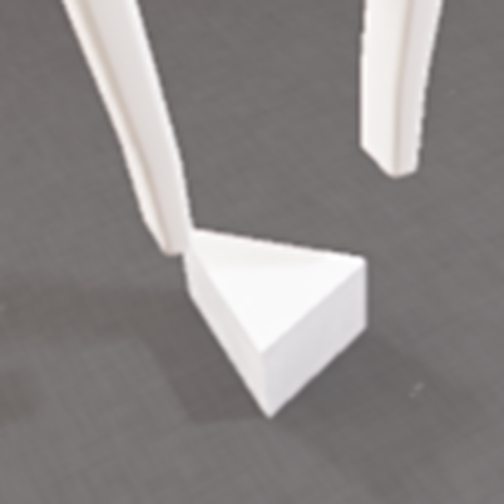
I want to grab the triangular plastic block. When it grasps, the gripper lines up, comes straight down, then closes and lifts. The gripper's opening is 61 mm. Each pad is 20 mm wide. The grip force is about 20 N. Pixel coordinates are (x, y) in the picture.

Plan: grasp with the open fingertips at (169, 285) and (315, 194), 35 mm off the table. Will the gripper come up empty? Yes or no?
Yes
